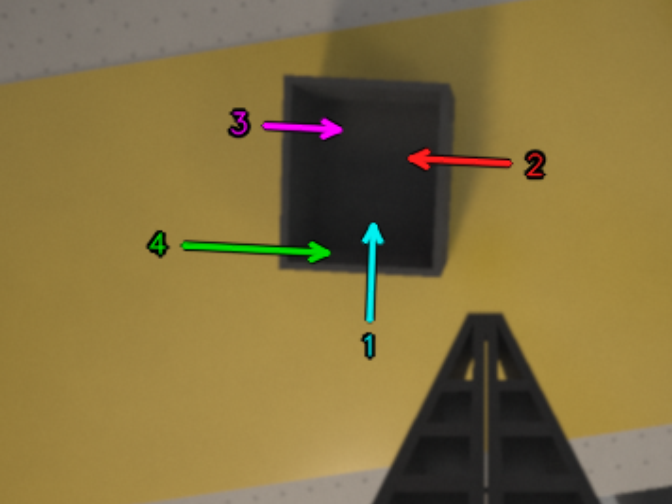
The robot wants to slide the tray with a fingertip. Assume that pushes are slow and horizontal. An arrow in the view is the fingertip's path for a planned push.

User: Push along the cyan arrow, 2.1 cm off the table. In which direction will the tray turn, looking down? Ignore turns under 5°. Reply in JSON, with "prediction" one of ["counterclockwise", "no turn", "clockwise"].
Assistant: {"prediction": "no turn"}
